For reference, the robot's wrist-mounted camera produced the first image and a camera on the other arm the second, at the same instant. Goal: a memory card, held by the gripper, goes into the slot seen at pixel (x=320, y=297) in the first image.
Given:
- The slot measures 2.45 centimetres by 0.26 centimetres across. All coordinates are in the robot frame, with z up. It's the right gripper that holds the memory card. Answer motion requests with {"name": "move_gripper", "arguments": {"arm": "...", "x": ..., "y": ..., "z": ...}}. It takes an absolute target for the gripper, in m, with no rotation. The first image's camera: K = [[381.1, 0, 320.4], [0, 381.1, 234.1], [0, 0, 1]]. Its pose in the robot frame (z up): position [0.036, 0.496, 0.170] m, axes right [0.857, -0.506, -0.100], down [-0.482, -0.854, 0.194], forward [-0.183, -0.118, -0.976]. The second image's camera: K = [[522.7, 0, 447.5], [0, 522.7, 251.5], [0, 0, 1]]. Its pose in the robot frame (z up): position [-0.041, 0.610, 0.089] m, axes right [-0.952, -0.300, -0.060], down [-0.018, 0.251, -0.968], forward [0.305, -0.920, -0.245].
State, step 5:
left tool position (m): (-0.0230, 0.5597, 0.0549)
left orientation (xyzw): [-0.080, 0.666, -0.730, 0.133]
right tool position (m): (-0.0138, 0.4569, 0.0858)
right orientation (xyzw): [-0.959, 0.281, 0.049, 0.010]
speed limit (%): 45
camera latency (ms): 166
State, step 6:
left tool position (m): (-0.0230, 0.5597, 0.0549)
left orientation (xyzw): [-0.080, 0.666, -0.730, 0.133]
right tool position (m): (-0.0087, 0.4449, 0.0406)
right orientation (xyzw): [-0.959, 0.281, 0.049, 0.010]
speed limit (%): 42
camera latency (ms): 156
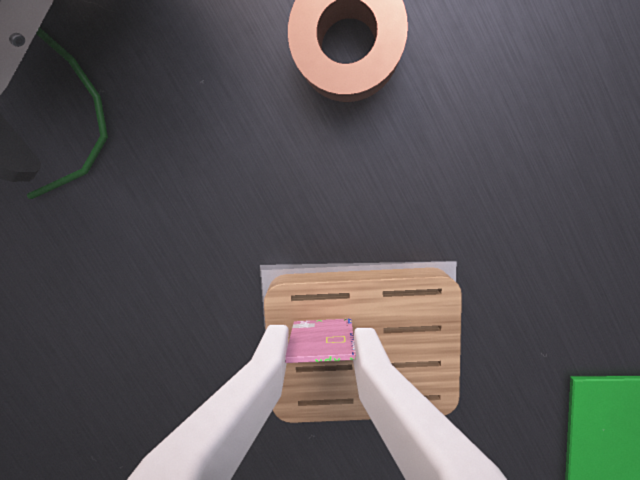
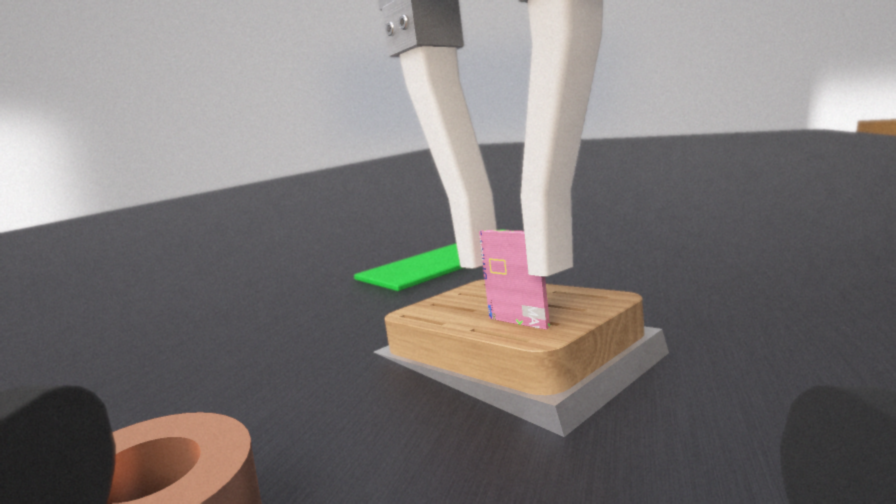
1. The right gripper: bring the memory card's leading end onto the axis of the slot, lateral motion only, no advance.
{"name": "move_gripper", "arguments": {"arm": "right", "x": -0.0040, "y": 0.4548, "z": 0.0406}}
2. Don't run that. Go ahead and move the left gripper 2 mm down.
{"name": "move_gripper", "arguments": {"arm": "left", "x": -0.0230, "y": 0.5597, "z": 0.0529}}
